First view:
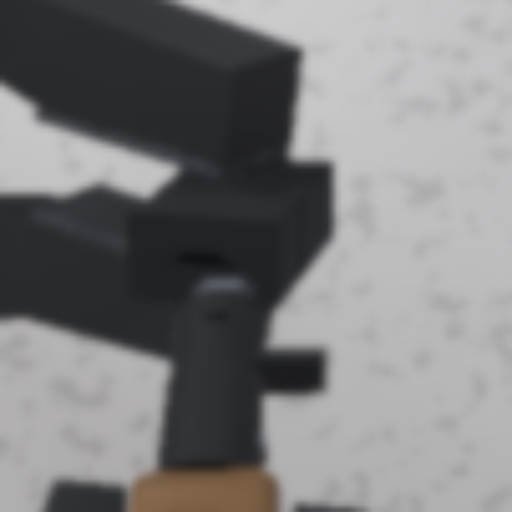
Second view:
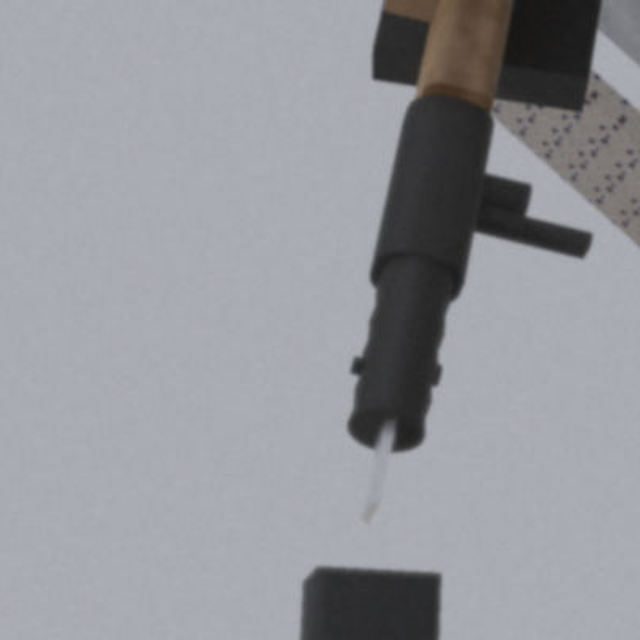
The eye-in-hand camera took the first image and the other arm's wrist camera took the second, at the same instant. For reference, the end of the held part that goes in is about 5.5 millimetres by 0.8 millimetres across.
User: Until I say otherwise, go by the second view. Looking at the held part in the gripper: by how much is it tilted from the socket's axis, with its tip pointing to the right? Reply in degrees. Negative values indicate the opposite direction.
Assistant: -8.5
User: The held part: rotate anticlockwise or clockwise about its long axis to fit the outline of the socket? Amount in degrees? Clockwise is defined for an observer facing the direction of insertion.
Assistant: clockwise, 1.6°
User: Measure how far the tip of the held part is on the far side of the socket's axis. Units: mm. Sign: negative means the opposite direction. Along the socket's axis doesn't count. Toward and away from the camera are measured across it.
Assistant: 3.4
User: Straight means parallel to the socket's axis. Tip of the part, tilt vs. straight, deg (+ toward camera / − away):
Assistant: 14.4°
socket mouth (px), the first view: (203, 261)
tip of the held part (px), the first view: (223, 282)
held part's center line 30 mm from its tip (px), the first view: (209, 467)
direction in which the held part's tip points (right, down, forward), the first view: [0.08, -0.58, 0.81]
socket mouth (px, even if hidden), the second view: (368, 577)
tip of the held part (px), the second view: (369, 512)
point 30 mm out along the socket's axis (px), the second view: (385, 173)
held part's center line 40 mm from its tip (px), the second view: (458, 73)
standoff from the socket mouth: 5.1 mm
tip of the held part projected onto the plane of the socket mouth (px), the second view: (366, 581)
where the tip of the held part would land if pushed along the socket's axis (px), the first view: (238, 266)
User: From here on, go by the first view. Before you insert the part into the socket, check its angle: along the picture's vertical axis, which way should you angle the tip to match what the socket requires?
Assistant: Down
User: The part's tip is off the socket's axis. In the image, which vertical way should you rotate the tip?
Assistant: Down
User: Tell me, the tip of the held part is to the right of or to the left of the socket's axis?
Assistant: right
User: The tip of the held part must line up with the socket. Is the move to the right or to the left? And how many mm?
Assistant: left, 3.4 mm
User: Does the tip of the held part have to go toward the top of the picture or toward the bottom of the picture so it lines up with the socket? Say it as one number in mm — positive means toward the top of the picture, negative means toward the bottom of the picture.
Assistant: 0.1
